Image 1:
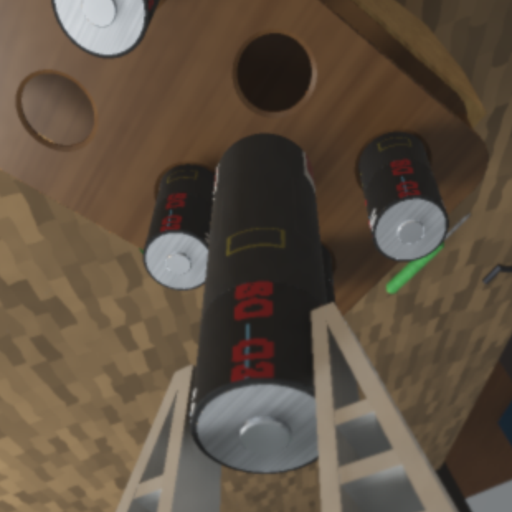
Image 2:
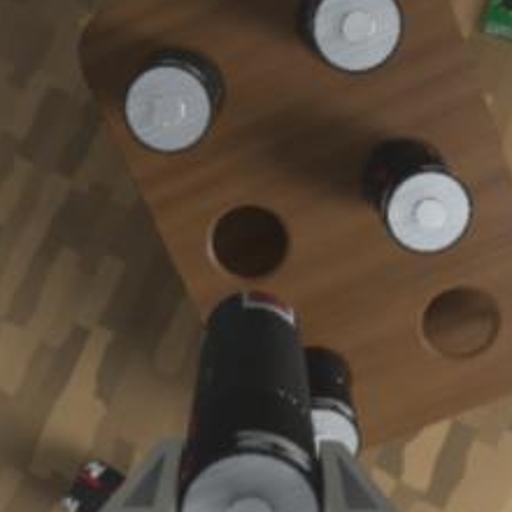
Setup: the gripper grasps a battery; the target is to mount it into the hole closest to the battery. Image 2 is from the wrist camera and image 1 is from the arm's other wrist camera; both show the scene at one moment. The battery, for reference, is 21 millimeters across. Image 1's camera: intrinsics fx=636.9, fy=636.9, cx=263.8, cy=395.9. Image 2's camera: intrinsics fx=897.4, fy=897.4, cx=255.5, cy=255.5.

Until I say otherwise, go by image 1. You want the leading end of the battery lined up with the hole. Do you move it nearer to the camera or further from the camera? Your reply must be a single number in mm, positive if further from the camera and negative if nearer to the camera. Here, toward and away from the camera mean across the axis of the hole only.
1.4
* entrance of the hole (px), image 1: (274, 75)
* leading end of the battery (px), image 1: (264, 180)
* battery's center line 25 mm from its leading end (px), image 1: (264, 247)
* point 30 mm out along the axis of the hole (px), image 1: (274, 119)
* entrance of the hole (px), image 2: (249, 242)
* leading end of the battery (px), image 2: (252, 336)
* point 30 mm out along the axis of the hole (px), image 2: (248, 276)
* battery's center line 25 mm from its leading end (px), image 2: (251, 384)
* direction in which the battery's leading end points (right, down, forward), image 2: [0.00, -0.27, 0.96]
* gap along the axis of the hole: 64.5 mm
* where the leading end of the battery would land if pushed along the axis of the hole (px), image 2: (252, 250)
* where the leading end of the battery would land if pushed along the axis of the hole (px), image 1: (267, 70)
